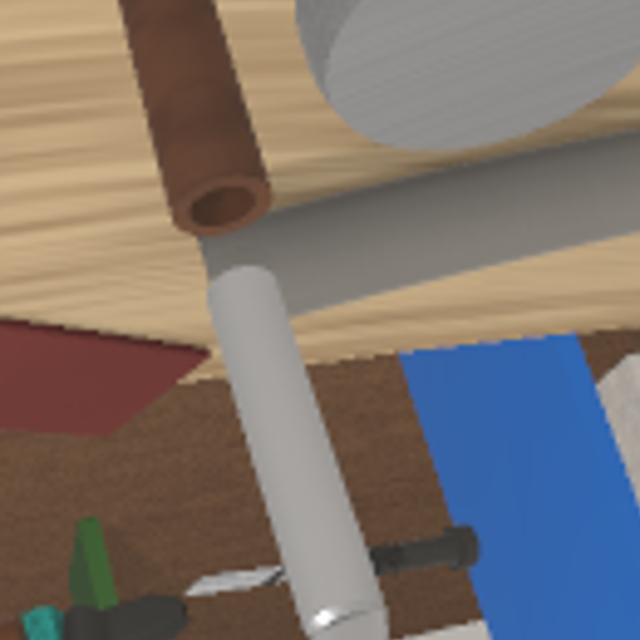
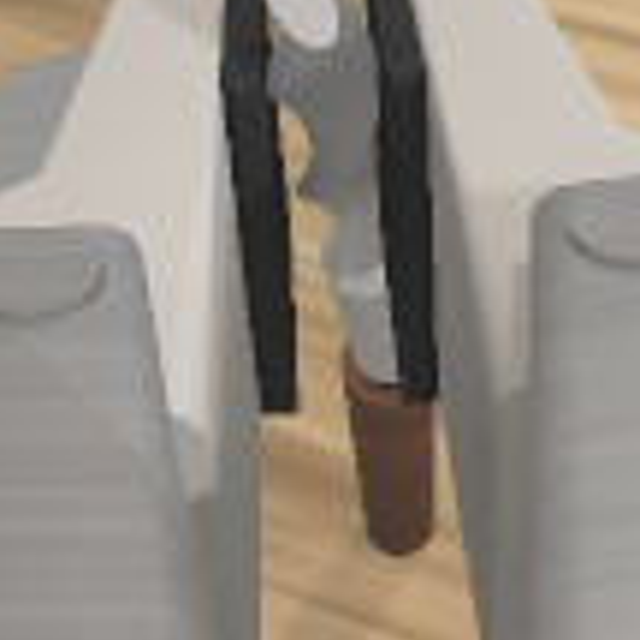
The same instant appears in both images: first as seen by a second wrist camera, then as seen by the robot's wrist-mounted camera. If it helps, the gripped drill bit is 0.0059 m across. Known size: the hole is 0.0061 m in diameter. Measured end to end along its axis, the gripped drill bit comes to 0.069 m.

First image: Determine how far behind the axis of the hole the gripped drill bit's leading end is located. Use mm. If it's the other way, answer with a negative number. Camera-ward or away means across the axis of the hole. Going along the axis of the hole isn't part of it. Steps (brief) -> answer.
The first image: leading end at [239, 285], hole at [222, 206]
The second image: leading end at [388, 352], hole at [388, 361]
Let g be the gap along the axis, d the offset away from the first image's camera, and s the offset to the right in the first image
s ≈ -0.4 mm
In the first image it looks 6.6 mm out along the axis: 0.84 g + 0.54 d = 6.6
In the second image it looks 0.8 mm out along the axis: 0.38 g + 0.92 d + 0.1 s = 0.8
Solving: g = 9.9 mm, d = -3.2 mm
=> -3.2
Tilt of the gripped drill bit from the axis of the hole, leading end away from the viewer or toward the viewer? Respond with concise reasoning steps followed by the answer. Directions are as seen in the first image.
If it were straight, the gripped drill bit would be seen about 62° from end-on
It's seen about 52° from end-on
Its tail end leans 62 - 52 = 10° toward the viewer, so its leading end points away from the viewer
=> away
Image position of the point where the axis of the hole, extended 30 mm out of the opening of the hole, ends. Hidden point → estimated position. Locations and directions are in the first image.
[312, 522]
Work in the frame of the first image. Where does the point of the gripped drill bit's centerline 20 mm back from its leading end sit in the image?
[304, 491]
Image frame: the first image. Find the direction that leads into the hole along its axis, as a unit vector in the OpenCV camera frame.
[-0.29, -0.94, 0.19]
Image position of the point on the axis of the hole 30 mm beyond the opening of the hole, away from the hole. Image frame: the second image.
[377, 213]
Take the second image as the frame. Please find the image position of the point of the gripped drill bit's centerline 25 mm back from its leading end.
[369, 276]
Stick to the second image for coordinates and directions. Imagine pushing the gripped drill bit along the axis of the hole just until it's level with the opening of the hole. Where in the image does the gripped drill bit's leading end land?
[391, 391]
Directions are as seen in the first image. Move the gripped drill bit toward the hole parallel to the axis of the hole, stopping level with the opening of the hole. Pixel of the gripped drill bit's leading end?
[212, 189]
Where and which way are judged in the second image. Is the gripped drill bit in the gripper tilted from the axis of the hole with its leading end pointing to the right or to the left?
right
